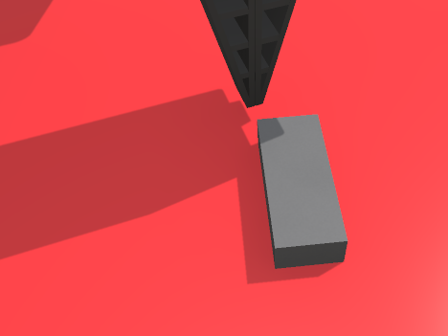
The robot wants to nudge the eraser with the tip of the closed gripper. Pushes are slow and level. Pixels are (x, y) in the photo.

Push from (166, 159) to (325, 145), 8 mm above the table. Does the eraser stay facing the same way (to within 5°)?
No
